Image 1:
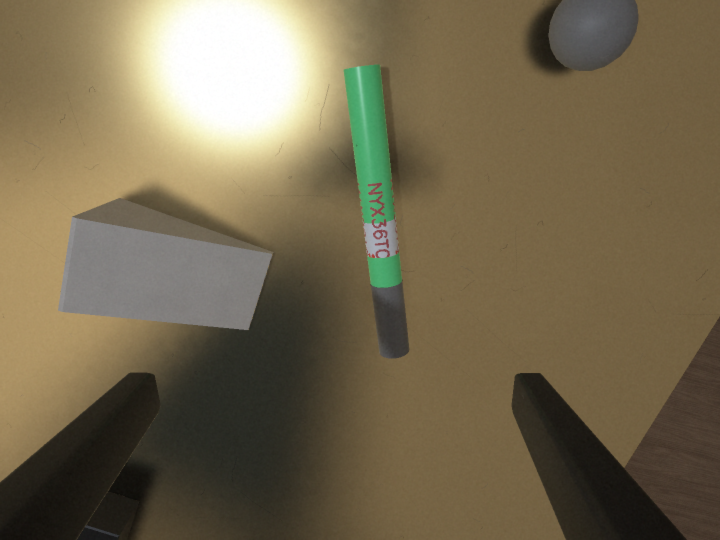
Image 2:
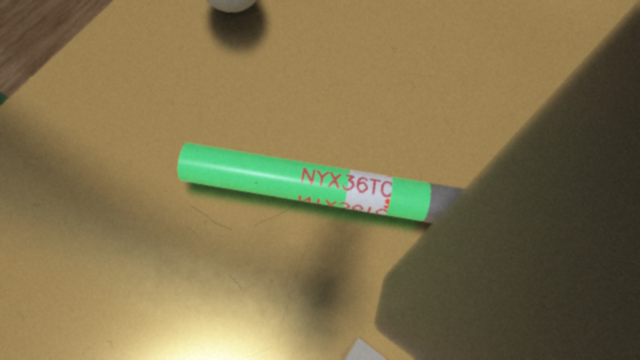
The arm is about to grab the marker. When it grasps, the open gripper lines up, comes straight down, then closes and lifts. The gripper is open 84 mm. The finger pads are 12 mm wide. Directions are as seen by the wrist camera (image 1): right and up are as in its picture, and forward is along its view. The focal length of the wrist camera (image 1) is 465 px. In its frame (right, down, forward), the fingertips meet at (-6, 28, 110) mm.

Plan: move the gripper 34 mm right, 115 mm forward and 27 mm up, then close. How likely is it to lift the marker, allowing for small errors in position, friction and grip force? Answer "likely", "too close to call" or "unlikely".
unlikely
